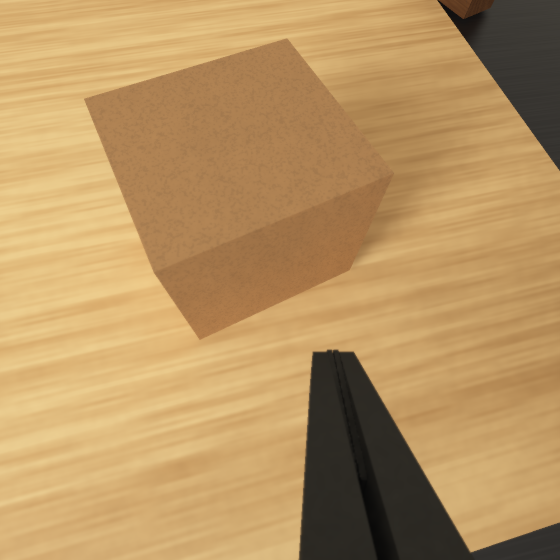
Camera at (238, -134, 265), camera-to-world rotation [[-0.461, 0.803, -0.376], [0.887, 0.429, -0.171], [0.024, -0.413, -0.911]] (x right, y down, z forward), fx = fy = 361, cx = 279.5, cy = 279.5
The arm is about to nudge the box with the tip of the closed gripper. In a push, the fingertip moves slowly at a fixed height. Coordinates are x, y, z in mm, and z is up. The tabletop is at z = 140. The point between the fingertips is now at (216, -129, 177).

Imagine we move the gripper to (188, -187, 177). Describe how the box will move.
It slides, and turns clockwise by about 35° (seen from above).

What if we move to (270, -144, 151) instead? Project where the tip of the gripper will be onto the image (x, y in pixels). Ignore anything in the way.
(178, 546)

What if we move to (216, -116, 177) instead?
(381, 391)
